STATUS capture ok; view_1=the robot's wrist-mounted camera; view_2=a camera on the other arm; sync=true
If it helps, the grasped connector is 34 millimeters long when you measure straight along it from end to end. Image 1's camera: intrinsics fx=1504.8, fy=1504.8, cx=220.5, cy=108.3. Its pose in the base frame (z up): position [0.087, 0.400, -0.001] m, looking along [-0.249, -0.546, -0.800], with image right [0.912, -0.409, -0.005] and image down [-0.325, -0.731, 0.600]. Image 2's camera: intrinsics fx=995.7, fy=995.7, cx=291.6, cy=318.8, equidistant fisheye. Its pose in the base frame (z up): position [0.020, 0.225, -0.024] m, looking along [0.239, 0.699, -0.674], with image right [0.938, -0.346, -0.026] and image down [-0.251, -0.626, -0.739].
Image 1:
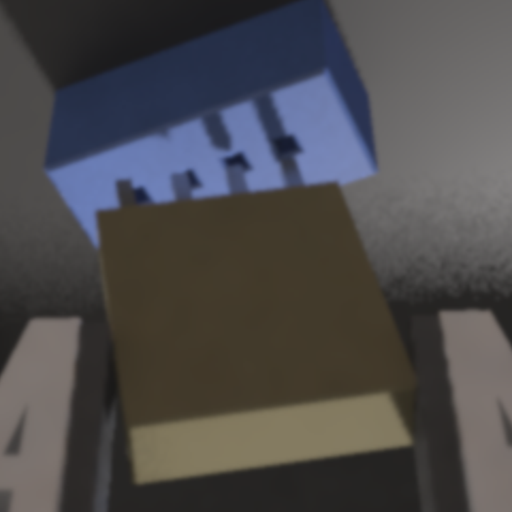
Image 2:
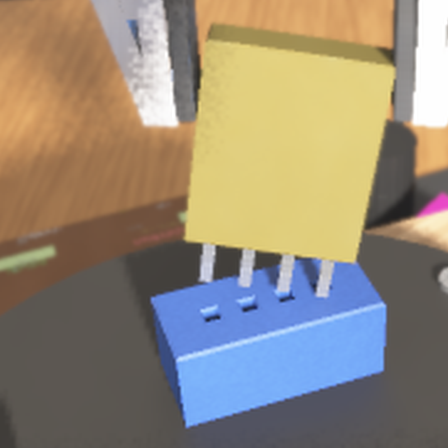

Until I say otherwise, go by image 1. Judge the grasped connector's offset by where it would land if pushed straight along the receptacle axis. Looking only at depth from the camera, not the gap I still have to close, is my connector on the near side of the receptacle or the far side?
It's on the near side.

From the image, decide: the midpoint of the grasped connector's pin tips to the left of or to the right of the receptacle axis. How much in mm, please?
0.4 mm left

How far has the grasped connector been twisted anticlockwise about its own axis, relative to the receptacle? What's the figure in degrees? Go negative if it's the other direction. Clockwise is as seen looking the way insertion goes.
-22

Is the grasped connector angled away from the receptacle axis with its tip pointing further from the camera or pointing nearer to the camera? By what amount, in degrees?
5° further

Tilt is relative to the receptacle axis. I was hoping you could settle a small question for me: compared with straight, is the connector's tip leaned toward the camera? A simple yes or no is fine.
No

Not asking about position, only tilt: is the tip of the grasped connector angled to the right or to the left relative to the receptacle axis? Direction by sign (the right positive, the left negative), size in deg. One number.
-9

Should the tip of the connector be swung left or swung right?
It should be swung right.
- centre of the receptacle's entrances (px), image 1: x=210, y=172
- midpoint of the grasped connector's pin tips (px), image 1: x=206, y=176
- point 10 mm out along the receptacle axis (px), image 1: x=209, y=244
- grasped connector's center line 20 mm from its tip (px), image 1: x=242, y=313
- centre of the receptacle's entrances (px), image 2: x=266, y=299
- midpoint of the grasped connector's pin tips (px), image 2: x=263, y=285
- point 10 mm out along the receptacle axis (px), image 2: x=263, y=239
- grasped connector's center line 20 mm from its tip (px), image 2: x=284, y=151
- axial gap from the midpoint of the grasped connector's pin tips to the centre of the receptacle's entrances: 1.6 mm
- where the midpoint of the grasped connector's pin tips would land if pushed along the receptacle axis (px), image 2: x=264, y=295
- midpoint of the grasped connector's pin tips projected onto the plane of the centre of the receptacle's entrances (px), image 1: x=206, y=165
